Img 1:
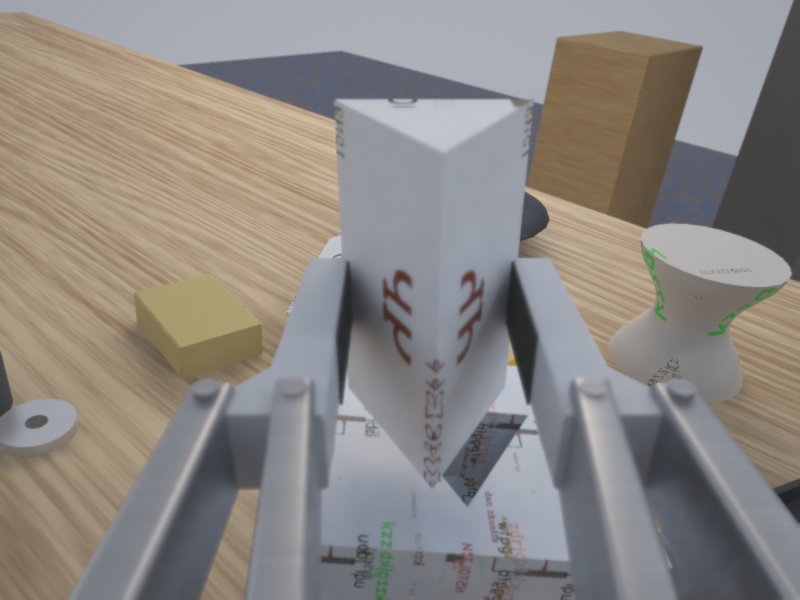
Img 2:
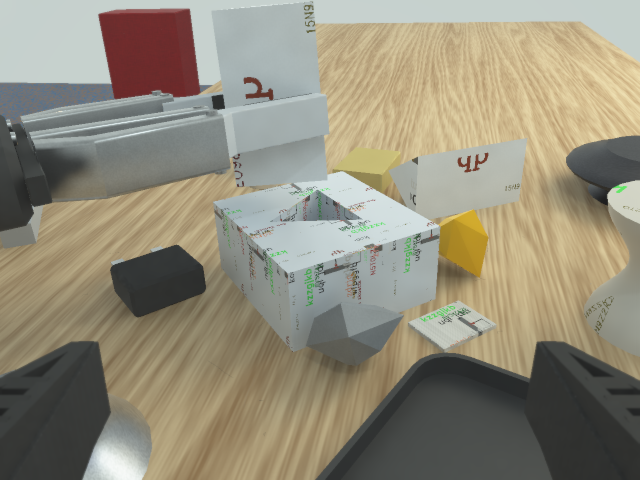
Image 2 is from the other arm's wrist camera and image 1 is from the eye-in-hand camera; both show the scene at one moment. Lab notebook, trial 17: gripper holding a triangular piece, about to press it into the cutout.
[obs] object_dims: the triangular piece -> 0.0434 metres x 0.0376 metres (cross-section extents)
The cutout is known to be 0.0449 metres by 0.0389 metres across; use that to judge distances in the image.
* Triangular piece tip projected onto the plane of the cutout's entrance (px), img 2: (285, 206)
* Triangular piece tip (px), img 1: (428, 416)
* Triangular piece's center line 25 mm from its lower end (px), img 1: (430, 336)
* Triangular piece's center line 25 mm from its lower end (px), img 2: (278, 125)
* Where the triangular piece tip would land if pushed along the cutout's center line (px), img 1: (421, 464)
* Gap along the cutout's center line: 17 mm
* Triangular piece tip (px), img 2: (283, 176)
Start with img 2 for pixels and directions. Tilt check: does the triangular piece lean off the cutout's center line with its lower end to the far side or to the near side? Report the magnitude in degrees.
5° to the near side
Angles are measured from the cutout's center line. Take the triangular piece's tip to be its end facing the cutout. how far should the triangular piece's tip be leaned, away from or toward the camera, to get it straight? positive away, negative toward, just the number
+5°
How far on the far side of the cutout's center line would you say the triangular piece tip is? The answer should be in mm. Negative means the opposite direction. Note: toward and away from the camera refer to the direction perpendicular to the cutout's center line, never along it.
5
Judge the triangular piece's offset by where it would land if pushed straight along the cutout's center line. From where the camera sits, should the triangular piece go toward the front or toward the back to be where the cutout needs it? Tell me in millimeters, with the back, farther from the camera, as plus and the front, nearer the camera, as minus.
-5 mm
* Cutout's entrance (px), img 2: (316, 209)
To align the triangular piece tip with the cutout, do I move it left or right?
Right
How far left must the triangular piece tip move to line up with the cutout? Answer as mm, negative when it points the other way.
-16
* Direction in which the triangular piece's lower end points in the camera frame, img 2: [0.08, 0.92, 0.38]
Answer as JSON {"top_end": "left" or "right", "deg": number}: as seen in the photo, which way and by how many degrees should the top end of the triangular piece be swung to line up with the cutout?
{"top_end": "right", "deg": 3}
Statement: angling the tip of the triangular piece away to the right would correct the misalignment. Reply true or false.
false
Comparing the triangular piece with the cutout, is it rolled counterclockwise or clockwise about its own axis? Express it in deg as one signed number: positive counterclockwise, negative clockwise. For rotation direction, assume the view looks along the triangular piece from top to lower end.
0
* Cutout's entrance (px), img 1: (459, 438)
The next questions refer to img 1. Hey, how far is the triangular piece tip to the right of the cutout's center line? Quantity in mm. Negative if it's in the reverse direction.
-9
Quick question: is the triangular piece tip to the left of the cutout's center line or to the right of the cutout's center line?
Left
